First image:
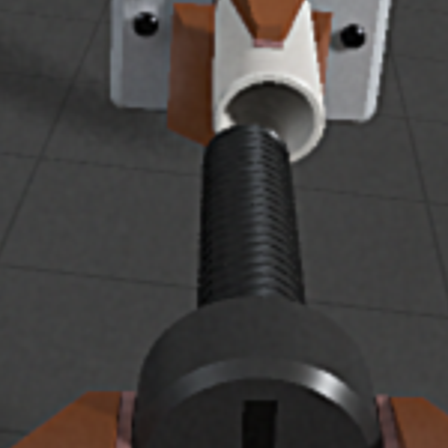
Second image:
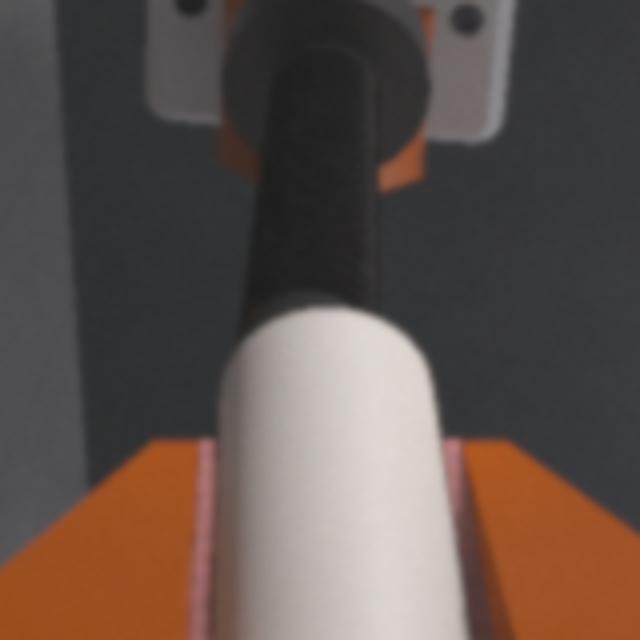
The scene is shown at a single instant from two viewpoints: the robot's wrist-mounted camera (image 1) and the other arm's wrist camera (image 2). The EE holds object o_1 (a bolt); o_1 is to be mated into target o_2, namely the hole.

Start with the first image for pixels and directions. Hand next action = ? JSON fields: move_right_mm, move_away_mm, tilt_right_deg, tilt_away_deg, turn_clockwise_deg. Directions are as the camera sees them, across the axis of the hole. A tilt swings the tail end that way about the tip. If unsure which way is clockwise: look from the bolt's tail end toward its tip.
{"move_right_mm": 3.3, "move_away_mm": -0.7, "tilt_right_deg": 0, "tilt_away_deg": 4, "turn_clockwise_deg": 0}

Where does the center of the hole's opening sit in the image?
[268, 121]

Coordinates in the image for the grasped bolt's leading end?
[246, 160]

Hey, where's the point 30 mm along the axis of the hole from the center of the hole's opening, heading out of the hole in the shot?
[277, 260]

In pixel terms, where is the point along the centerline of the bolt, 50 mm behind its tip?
[255, 433]

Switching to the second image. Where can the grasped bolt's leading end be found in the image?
[307, 358]

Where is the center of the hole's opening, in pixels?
[325, 394]

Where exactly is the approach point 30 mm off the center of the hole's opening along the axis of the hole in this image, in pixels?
[312, 177]

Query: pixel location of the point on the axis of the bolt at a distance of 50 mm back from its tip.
[326, 66]

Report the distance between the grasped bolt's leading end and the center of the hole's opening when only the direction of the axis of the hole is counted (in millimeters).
8.2 mm

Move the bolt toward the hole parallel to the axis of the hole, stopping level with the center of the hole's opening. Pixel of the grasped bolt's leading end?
[310, 430]

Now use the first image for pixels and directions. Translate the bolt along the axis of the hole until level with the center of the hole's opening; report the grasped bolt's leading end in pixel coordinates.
[245, 126]

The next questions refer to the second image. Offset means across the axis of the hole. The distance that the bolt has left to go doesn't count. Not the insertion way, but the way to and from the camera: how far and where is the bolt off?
3.2 mm too far from the camera

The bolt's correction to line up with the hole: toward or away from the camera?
Toward
